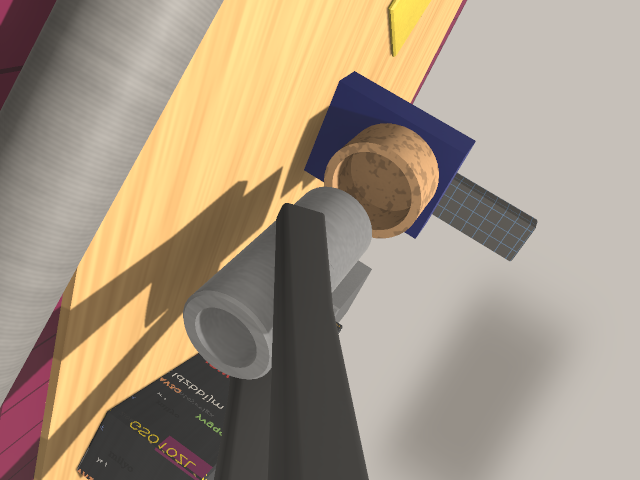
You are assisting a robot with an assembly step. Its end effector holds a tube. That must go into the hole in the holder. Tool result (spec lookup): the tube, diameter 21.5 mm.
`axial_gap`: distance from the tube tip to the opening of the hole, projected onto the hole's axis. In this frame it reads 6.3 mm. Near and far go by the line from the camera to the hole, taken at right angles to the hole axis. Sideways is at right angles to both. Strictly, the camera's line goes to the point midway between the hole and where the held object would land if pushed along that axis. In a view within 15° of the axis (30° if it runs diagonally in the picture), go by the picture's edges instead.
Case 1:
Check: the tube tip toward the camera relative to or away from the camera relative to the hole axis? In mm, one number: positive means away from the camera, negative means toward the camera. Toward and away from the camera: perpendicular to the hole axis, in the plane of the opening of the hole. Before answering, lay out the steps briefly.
Tip at [333, 224], hole at [370, 192]
Gap along the axis ≈ 6.3 mm
Pushed straight in, it lands at [343, 214]
Its miss has a component of 34.4 px away from the camera
Scale that way ≈ 3.13 px/mm
Offset = 34.4 / 3.13 = 11.0 mm
Answer: 11.0
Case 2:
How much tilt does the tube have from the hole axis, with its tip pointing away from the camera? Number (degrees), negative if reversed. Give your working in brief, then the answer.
If it were straight, the tube would be seen about 39° from end-on
It's seen about 39° from end-on
Its back end leans 39 - 39 = 0°
Answer: 0
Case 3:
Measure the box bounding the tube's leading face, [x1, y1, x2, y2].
[297, 186, 371, 260]
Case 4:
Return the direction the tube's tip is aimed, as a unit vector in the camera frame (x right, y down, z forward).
[0.45, -0.48, 0.75]
